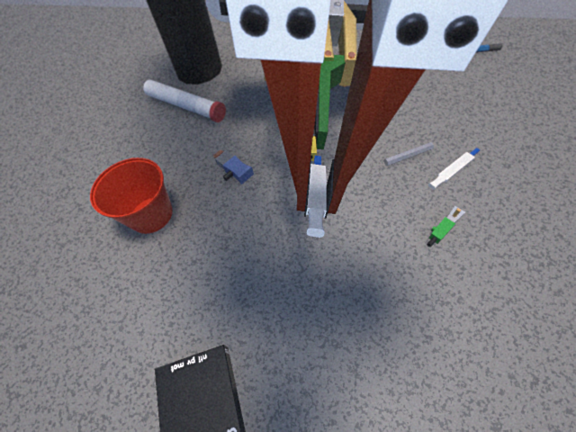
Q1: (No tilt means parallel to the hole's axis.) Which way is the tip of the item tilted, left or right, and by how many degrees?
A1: Right, 4 degrees
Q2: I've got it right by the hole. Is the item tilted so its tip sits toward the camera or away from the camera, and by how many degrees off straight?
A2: Tip away from the camera, 20°
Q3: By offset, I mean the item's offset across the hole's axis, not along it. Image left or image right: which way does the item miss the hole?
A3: Image right
